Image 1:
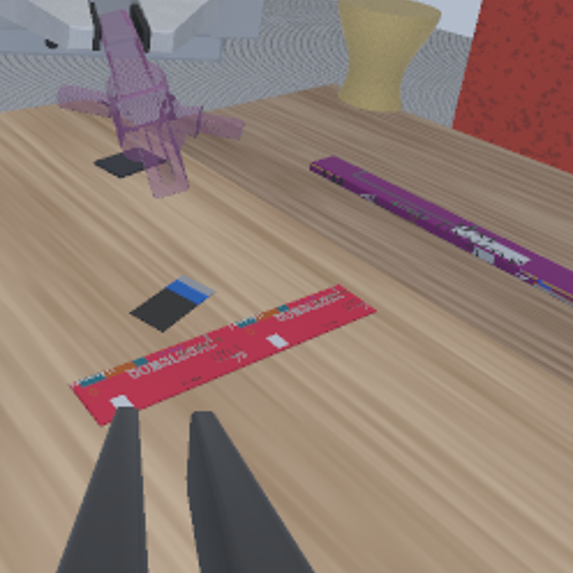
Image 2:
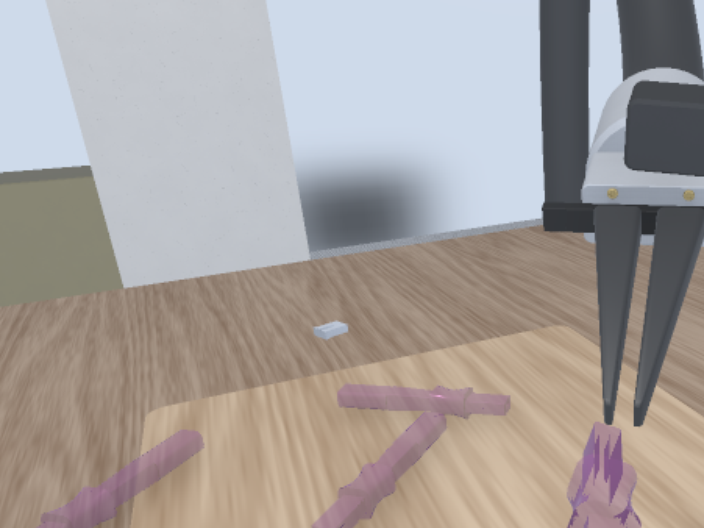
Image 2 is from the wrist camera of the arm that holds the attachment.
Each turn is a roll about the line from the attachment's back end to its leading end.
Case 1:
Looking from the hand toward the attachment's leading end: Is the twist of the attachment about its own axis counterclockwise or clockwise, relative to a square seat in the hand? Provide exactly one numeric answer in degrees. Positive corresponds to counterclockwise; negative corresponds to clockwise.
-19.0
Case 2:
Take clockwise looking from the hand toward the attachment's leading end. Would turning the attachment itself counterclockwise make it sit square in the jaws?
Yes
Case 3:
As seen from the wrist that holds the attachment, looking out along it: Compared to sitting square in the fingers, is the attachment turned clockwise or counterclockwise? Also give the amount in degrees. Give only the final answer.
19.0° clockwise
